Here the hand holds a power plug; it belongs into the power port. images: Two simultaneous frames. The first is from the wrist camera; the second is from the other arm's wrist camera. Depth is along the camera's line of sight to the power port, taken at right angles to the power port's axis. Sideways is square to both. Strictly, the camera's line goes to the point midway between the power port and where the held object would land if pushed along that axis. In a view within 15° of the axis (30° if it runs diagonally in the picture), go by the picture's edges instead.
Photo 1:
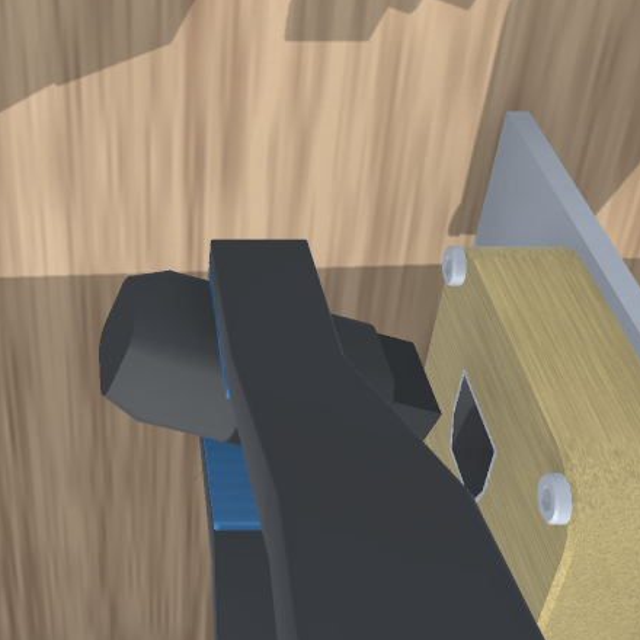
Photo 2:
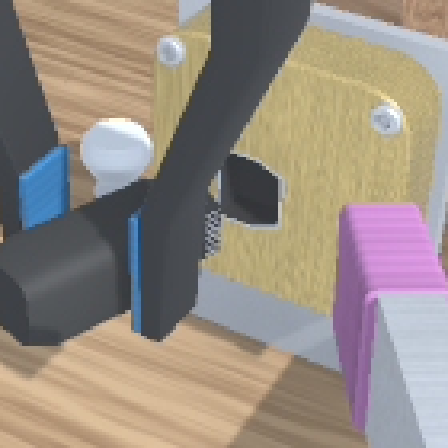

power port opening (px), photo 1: (469, 443)
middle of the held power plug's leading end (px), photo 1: (407, 408)
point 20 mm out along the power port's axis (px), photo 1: (344, 443)
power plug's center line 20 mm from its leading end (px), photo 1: (291, 379)
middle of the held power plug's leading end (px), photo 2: (199, 213)
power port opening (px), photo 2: (249, 192)
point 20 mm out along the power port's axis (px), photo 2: (202, 240)
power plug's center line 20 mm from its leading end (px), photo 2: (124, 248)
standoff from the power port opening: 0.0107 m
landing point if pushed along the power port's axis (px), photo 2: (224, 189)
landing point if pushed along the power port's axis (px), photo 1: (474, 408)

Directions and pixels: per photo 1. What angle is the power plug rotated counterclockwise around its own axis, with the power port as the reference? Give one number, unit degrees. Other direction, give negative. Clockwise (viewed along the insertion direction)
1

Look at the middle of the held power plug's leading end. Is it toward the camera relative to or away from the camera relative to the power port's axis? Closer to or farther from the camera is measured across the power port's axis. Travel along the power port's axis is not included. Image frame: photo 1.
toward

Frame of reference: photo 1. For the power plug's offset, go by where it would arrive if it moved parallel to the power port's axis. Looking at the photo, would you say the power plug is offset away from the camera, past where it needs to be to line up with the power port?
No

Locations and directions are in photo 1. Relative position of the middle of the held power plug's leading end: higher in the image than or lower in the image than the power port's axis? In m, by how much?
0.0055 m higher

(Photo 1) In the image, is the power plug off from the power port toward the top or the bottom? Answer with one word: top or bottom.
top

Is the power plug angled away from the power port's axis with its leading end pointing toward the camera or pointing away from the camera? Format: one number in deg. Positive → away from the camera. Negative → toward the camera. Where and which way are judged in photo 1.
14

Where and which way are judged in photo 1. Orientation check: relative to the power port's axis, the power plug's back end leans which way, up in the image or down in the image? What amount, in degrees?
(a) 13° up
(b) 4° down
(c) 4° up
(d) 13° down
a

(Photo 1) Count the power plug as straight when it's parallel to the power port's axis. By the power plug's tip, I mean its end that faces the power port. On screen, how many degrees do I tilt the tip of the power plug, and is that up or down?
13°, up
